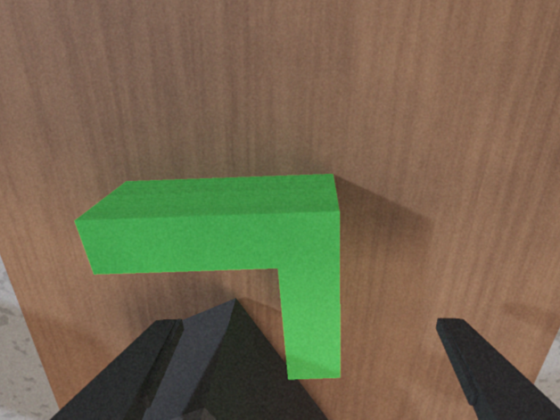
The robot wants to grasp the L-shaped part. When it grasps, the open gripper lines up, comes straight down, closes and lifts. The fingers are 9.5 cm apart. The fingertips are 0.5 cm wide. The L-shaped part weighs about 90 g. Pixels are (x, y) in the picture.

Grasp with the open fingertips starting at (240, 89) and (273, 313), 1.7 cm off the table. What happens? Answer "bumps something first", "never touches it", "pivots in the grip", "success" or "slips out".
success
